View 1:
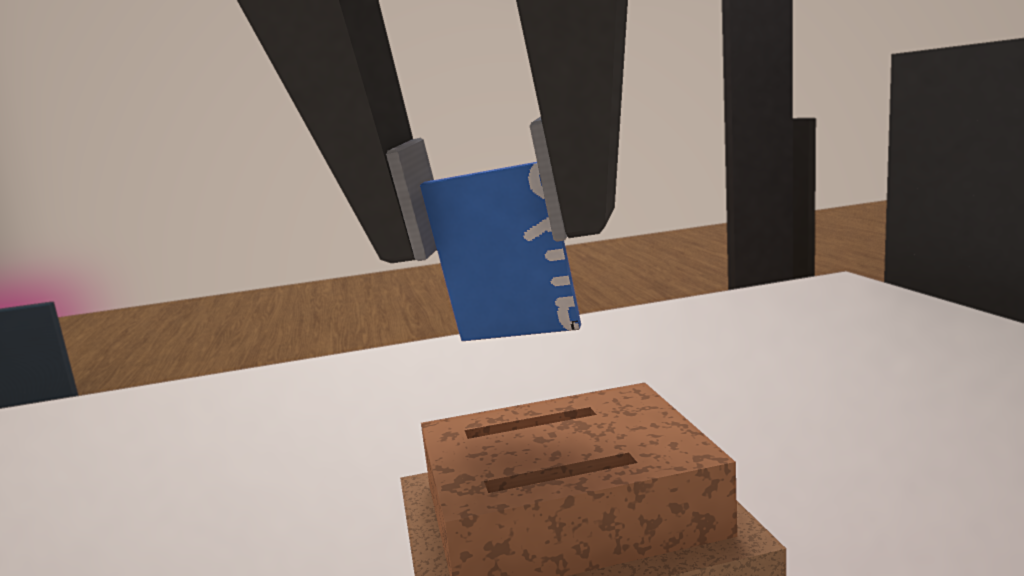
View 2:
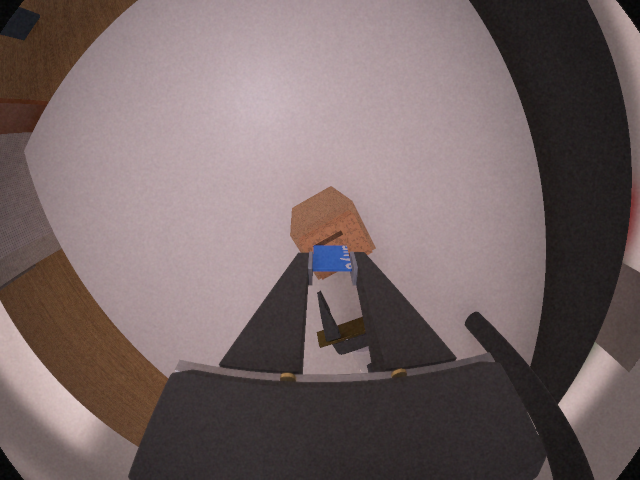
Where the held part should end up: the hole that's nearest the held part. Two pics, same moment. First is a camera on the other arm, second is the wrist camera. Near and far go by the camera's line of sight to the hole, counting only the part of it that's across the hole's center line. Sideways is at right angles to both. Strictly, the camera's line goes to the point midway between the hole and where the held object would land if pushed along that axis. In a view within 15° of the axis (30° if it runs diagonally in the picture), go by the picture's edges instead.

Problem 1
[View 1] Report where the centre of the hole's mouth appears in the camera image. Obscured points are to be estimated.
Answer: (530, 422)
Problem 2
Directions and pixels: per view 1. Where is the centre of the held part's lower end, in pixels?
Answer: (520, 334)
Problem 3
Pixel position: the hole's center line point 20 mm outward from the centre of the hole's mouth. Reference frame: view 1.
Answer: (521, 325)
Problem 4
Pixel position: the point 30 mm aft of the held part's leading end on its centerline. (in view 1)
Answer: (484, 183)
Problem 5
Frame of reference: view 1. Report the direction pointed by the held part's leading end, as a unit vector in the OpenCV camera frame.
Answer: [0.22, 0.93, 0.31]
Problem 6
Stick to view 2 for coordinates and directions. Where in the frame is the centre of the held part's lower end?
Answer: (330, 246)
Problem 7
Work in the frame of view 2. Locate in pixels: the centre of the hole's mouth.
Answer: (328, 240)
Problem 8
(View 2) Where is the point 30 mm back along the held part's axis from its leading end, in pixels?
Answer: (332, 268)
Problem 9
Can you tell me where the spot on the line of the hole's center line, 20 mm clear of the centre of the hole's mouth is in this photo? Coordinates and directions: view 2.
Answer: (331, 249)
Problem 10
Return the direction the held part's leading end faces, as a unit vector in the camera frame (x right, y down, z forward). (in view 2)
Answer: [0.00, -0.42, 0.91]
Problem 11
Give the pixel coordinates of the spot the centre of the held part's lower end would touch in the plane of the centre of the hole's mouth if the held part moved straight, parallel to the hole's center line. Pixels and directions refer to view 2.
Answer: (327, 238)
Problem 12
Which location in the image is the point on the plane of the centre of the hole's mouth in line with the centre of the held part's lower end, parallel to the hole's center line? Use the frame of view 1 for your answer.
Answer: (528, 419)
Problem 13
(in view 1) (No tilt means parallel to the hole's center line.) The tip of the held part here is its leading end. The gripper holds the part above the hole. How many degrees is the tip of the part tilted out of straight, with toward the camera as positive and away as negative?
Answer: -4°
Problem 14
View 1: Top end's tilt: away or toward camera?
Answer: toward
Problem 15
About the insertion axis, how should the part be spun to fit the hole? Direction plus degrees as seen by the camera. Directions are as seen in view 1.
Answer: CCW 29°
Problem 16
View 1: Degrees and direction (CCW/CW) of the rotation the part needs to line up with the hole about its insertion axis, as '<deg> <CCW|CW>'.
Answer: 29 CCW
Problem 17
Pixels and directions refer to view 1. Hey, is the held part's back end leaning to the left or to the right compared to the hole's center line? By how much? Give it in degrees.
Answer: Left, 7°
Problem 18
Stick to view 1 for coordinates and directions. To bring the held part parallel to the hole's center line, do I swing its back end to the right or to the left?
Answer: Right
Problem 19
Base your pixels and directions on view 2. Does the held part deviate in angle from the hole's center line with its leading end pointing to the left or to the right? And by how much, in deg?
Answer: Right, 7°
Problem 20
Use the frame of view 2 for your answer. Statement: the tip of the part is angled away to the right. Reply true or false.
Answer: true
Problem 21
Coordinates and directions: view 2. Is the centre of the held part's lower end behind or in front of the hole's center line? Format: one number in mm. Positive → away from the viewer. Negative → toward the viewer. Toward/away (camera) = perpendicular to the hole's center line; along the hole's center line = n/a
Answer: -1.4
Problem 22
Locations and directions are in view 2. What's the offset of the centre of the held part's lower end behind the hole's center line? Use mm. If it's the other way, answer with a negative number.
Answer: -1.4
